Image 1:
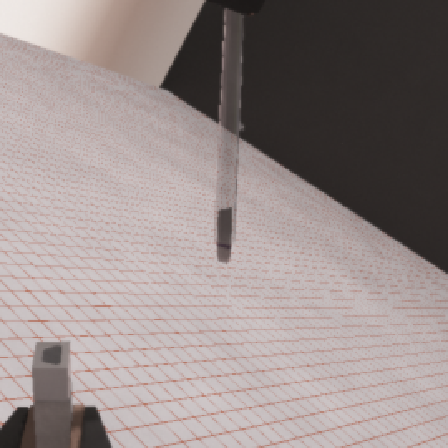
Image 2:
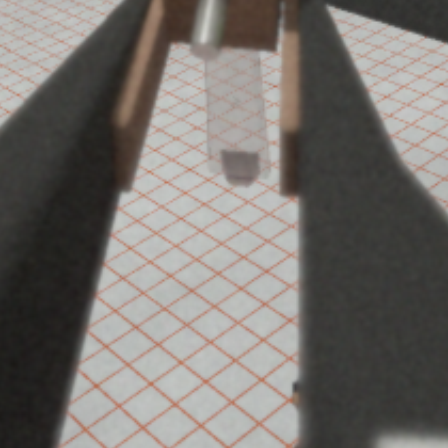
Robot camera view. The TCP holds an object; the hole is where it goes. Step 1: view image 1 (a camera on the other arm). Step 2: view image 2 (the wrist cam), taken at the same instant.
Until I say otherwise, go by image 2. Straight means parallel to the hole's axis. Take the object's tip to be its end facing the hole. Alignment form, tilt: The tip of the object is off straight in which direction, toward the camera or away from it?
The tip is off straight by 2° away from the camera.
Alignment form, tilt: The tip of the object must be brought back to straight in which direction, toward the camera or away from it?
The tip must be brought back 2° toward the camera.
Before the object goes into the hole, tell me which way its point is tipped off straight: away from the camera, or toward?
Away
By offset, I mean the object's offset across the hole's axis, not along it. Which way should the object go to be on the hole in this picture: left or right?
right
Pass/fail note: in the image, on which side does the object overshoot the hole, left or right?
Left
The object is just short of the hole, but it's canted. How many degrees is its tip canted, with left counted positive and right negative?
+6°
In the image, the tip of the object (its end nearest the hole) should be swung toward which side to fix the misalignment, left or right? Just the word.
right
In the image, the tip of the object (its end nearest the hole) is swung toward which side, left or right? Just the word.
left
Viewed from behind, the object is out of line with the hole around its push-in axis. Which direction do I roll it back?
Counterclockwise
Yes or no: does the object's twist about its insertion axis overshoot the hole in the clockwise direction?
Yes
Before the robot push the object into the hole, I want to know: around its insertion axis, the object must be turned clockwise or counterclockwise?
Counterclockwise
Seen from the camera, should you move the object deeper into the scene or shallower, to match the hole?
Shallower
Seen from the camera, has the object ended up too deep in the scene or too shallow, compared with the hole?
Too deep
